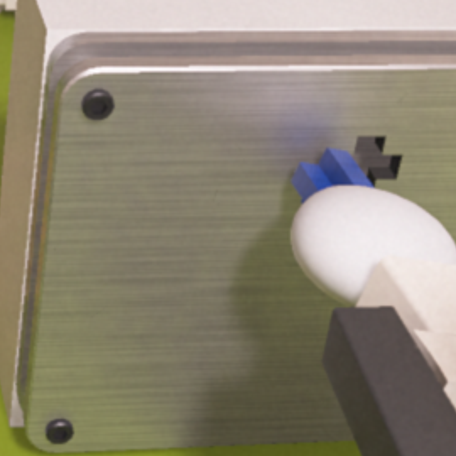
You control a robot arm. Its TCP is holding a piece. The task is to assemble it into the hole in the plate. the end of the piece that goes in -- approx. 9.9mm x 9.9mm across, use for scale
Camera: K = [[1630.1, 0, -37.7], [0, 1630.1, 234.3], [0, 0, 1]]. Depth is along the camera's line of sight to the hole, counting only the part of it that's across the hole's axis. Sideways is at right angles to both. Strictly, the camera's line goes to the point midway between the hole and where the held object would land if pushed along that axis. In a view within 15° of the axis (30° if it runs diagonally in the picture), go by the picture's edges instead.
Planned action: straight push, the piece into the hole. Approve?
Not yet. Swing the piece's rear end 3° left and 3° towards the camera, pivoting on its tip. Twist it 14° counterclockwise, as seen from its rear end. Shift the piece 5.9 mm right and 4.3 mm away from the camera. Then slide it straight in.
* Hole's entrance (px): [364, 167]
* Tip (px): [323, 175]
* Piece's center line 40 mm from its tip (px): [435, 338]
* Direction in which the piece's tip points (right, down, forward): [-0.19, -0.56, 0.80]
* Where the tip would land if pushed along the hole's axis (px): [318, 168]
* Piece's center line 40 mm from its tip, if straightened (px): [416, 337]
